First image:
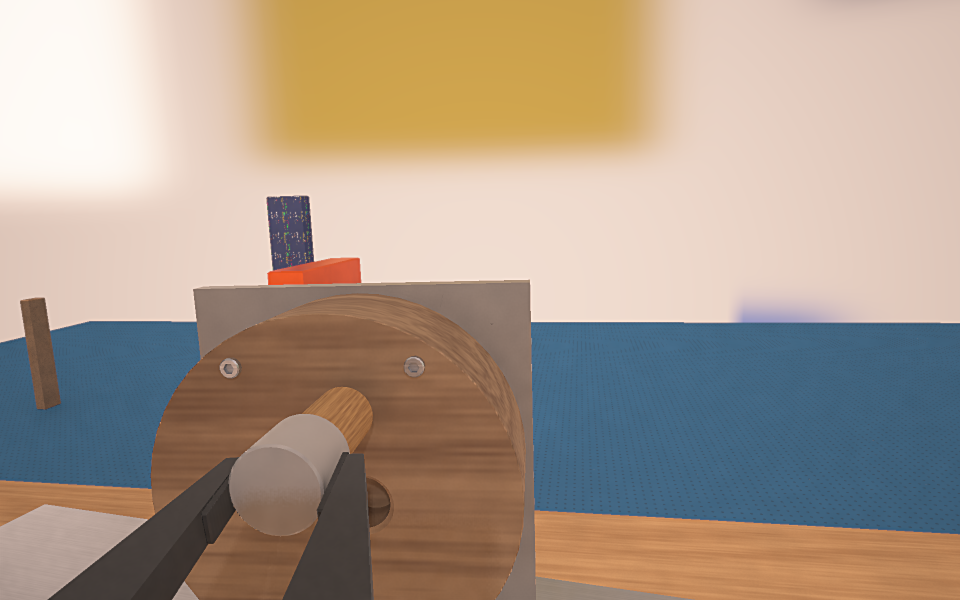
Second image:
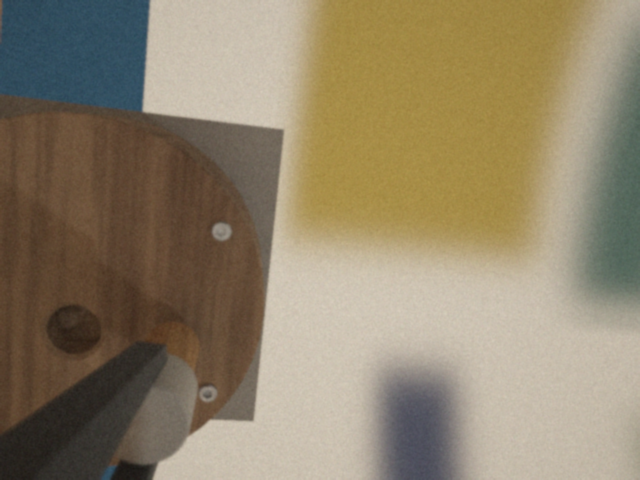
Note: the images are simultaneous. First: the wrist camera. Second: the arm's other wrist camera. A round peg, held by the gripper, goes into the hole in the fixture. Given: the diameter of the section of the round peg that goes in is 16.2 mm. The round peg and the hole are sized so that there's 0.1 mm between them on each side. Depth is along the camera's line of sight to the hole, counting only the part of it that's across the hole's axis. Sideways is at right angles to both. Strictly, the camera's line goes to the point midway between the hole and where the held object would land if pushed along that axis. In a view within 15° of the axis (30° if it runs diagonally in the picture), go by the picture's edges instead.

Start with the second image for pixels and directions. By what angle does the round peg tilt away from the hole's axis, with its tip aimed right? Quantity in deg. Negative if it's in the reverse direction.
0

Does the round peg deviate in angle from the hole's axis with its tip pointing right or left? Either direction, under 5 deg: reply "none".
none
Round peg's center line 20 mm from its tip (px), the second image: (161, 377)
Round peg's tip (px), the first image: (344, 414)
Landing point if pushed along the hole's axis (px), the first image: (353, 404)
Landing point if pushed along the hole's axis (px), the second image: (176, 336)
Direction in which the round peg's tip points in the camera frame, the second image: [-0.13, -0.21, 0.97]
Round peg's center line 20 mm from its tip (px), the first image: (317, 444)
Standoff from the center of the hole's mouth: 8.4 mm
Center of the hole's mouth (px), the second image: (72, 331)
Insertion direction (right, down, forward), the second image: [-0.13, -0.21, 0.97]
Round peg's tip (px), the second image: (172, 346)
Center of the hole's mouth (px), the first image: (362, 505)
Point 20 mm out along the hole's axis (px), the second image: (48, 359)
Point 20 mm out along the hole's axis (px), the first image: (340, 543)
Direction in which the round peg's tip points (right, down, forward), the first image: [0.08, -0.16, 0.98]

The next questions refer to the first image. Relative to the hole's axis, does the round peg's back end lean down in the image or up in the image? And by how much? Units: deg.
0 deg
